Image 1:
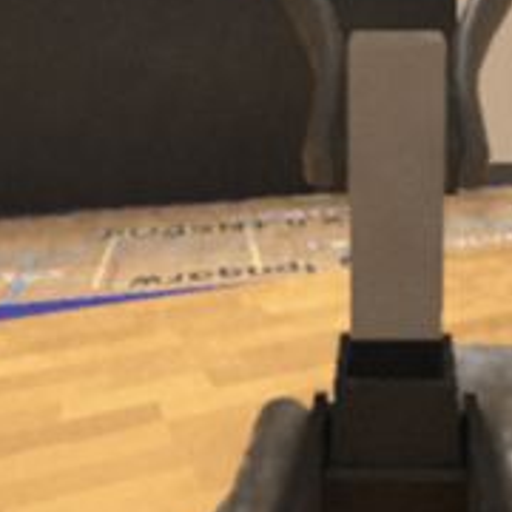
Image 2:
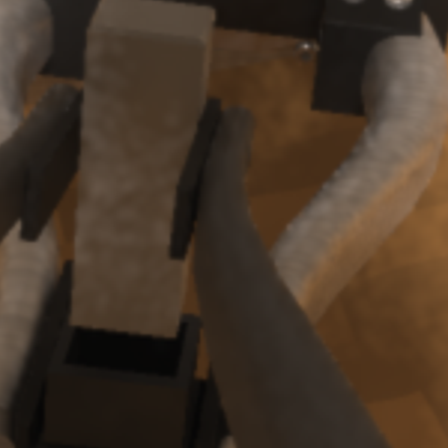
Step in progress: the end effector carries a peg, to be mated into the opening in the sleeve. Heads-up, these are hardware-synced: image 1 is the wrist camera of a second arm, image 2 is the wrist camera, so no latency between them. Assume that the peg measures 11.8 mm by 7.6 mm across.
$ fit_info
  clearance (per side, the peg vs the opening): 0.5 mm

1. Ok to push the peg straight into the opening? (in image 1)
Yes. It's lined up and straight, so guide it straight in.
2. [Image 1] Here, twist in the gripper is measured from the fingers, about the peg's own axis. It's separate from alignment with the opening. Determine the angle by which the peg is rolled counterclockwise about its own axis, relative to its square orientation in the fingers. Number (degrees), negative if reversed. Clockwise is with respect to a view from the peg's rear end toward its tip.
0
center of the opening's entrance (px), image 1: [395, 357]
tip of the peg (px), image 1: [396, 325]
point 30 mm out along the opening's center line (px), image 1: [397, 141]
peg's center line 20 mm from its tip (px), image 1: [396, 180]
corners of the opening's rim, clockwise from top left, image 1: [349, 338], [441, 338], [446, 379], [345, 378]
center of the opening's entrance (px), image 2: [127, 342]
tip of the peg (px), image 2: [129, 310]
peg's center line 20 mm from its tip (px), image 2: [140, 168]
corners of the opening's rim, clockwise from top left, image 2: [80, 309], [188, 322], [176, 377], [63, 363]
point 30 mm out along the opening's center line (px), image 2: [143, 128]
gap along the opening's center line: 4.7 mm
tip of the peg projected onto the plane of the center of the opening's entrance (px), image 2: [127, 342]
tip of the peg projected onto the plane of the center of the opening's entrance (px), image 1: [396, 358]
